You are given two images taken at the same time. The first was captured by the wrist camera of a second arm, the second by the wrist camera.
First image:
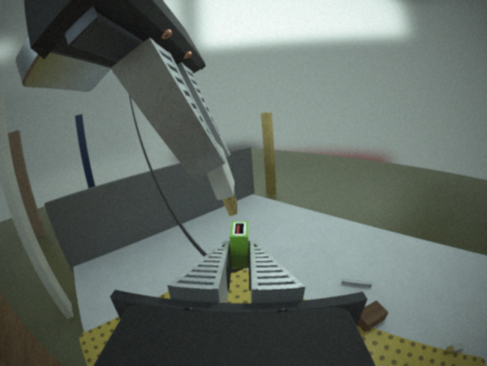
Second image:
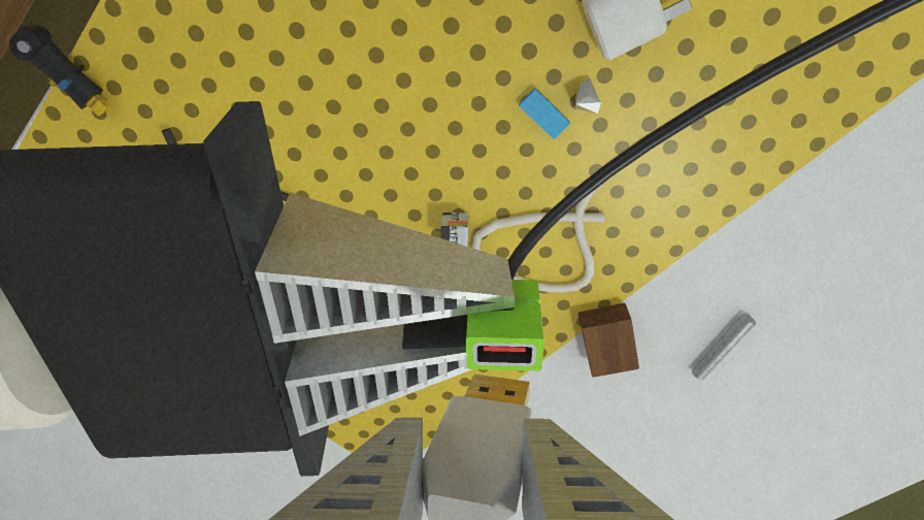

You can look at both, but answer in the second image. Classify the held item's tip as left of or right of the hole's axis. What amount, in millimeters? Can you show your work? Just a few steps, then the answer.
Tip at (501, 386), hole at (504, 354)
Gap along the axis ≈ 12.7 mm
Pushed straight in, it lands at (500, 345)
Its miss has a component of 3.4 px left
Scale that way ≈ 4.35 px/mm
Offset = 3.4 / 4.35 = 0.8 mm
=> left, 0.8 mm
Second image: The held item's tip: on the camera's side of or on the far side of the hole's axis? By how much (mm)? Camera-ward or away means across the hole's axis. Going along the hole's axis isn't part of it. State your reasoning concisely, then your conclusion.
The second image: tip at (501, 386), hole at (504, 354)
The first image: tip at (233, 209), hole at (239, 228)
Let g be the gap along the axis, d the offset away from the second image's camera, and s the offset to the right in the second image
s ≈ -0.8 mm
In the second image it looks 6.6 mm out along the axis: 0.69 g + 0.72 d = 6.6
In the first image it looks -3.0 mm across the axis (right is positive): 1.0 d + 0.01 s = -3.0
Solving: g = 12.7 mm, d = -3.0 mm
=> camera's side, 3.0 mm
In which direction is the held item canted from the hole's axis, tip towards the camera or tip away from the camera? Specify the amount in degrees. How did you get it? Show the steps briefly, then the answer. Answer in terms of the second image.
If it were straight, the held item would be seen about 47° from end-on
It's seen about 32° from end-on
Its tail end leans 47 - 32 = 15° towards the camera, so its tip points away from the camera
=> away, 15°
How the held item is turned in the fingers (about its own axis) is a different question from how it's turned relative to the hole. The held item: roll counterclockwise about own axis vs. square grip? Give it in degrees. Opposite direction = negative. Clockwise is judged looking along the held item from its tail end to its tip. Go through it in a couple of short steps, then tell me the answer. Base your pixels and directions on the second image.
Across its tip, its midline runs from (473, 382) to (529, 390)
Square in the fingers, that would run from (473, 383) to (529, 389)
So it's rolled about 1° clockwise
=> -1
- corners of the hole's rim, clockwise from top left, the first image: (235, 222), (244, 222), (243, 234), (234, 234)
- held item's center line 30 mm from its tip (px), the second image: (470, 481)
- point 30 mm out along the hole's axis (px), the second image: (505, 465)
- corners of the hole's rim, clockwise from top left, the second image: (477, 345), (532, 346), (531, 363), (477, 361)
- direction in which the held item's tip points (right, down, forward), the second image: [0.23, -0.31, 0.92]
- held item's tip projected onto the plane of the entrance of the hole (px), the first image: (234, 229)
